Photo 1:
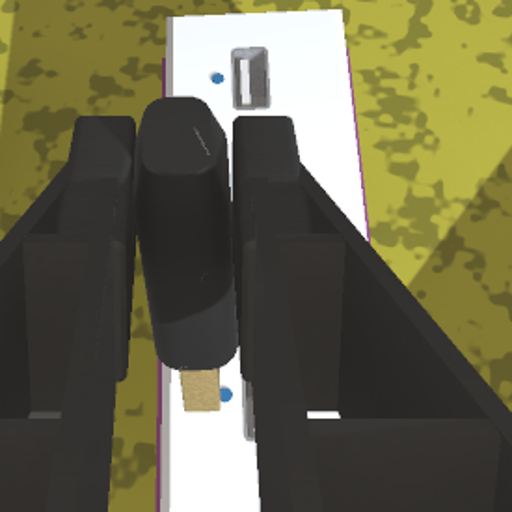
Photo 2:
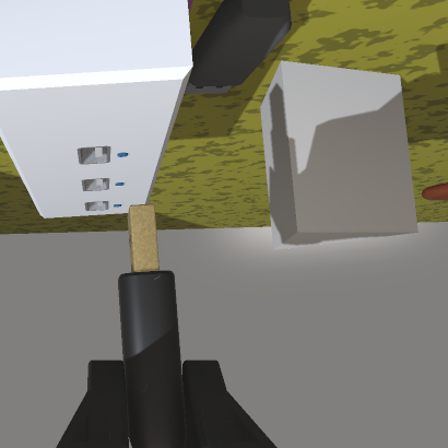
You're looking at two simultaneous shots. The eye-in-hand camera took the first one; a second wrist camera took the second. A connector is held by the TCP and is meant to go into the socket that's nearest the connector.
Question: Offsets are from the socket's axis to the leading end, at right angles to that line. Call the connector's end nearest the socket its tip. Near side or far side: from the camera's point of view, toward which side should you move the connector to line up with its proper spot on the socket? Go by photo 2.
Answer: Far side
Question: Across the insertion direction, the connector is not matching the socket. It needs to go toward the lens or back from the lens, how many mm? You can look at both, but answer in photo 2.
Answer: Back from the lens, 2.2 mm.
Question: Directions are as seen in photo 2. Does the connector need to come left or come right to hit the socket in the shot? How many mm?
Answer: Left, 7.9 mm
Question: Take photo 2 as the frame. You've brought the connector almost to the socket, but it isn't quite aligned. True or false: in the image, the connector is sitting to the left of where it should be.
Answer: False
